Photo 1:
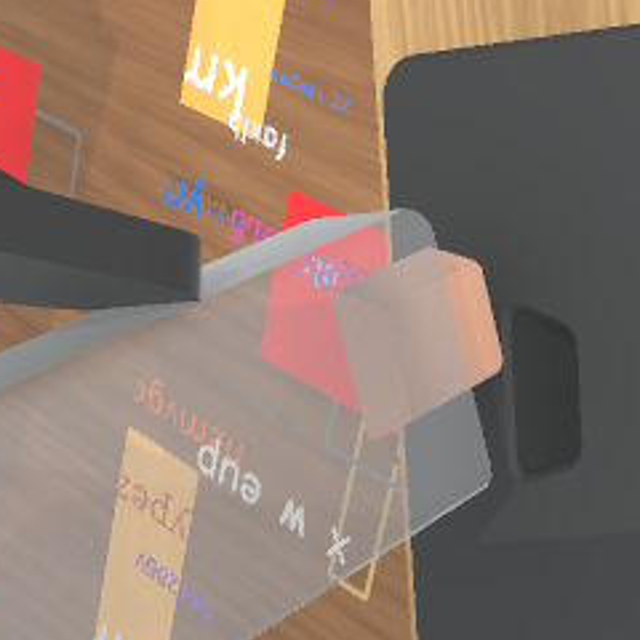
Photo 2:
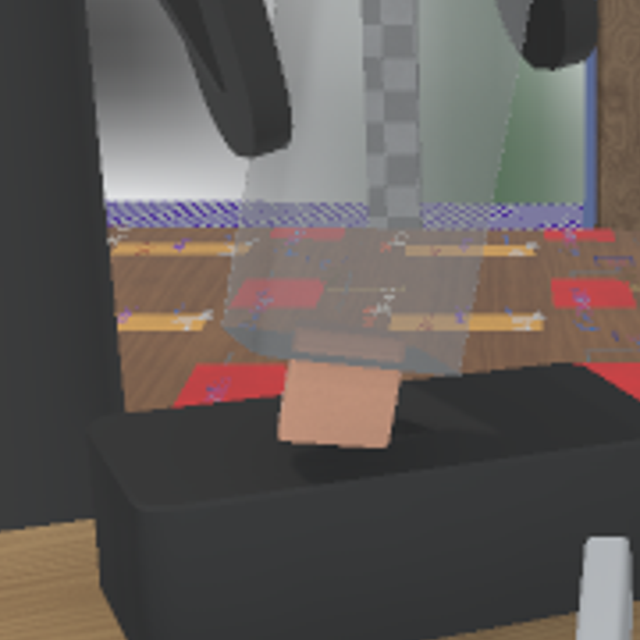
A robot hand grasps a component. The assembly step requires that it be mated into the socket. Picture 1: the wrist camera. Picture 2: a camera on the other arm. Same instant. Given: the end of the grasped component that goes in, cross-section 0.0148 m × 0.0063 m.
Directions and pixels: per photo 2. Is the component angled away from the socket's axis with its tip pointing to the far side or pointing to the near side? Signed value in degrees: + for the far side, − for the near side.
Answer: -5

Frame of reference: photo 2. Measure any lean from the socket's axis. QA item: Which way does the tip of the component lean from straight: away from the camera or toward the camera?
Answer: The tip leans 5° toward the camera.

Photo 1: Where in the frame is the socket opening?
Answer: x=541, y=395

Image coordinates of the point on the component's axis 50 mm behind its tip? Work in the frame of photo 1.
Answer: x=88, y=517

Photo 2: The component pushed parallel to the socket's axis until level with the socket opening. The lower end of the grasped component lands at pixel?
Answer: x=326, y=451

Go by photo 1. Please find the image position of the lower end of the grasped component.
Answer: x=469, y=315

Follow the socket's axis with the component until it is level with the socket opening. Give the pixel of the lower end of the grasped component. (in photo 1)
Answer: x=480, y=313

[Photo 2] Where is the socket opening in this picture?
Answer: x=369, y=428

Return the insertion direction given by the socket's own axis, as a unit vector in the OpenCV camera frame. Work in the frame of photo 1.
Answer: [0.70, -0.17, 0.69]

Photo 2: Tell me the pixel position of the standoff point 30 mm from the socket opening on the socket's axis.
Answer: x=361, y=208

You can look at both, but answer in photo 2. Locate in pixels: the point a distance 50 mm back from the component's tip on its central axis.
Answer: x=395, y=50

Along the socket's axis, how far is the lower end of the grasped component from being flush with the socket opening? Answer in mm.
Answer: 1.8 mm

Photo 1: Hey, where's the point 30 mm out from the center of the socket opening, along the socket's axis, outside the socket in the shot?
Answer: x=321, y=442

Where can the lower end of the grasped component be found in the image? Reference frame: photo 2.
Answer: x=326, y=438

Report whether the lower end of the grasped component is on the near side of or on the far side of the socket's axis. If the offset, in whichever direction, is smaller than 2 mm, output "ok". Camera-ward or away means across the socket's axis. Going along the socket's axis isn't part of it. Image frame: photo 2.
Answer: near side

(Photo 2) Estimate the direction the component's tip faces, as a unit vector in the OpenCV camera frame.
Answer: [-0.21, 0.96, 0.18]

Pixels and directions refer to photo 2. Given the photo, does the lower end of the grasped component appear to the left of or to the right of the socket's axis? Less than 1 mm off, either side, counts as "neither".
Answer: left

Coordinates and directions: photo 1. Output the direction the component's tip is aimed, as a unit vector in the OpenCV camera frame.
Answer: [0.65, -0.38, 0.66]
